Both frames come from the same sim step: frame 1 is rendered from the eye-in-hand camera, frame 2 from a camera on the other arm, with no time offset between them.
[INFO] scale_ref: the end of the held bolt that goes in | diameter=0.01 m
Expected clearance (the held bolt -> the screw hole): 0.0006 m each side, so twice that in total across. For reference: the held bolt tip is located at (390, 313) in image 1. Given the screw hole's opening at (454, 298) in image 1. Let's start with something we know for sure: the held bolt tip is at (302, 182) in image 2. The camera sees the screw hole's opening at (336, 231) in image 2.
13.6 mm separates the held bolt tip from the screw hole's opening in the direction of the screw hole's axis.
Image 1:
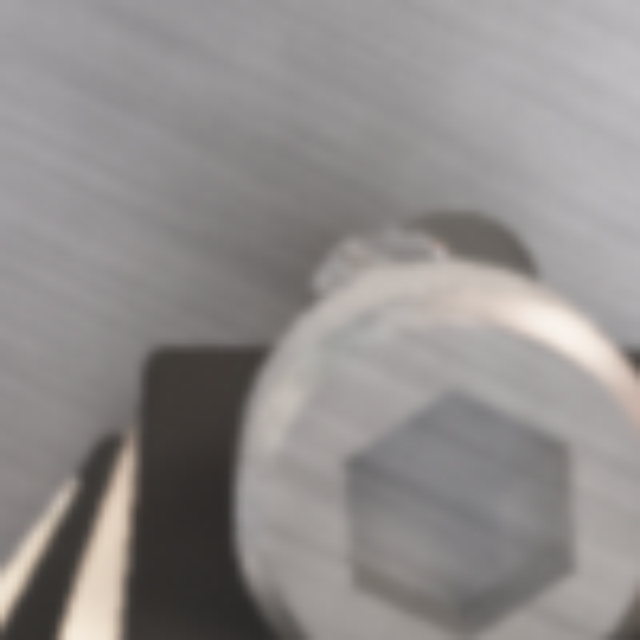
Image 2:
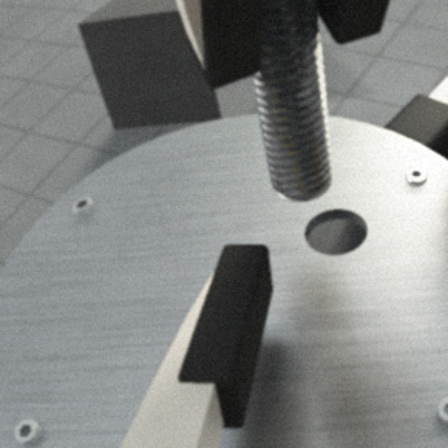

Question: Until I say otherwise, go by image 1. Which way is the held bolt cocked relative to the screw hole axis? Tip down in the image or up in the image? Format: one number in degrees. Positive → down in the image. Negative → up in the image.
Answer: -1
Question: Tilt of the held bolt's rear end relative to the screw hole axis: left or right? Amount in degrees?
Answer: 0°
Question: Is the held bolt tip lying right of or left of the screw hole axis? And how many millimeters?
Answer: left, 4.6 mm
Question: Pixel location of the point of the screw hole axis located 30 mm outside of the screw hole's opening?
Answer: (499, 362)
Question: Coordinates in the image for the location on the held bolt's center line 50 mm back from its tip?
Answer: (458, 508)
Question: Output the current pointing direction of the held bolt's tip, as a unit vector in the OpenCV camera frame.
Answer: [0.00, -0.22, 0.98]
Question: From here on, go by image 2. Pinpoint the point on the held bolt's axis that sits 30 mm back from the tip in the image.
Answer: (280, 18)
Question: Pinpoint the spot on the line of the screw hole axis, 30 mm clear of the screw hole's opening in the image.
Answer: (320, 90)
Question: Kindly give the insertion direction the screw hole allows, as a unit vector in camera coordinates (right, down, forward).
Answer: [0.02, 0.61, 0.79]
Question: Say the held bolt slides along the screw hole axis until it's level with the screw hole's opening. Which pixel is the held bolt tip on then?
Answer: (311, 239)
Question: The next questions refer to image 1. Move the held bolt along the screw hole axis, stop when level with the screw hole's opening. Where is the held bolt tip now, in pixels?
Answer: (380, 289)
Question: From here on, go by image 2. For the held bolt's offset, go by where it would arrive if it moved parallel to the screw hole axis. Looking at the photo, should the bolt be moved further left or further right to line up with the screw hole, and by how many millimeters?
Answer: Further right, 4.5 mm
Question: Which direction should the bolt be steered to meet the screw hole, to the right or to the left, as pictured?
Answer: It should be steered to the right.
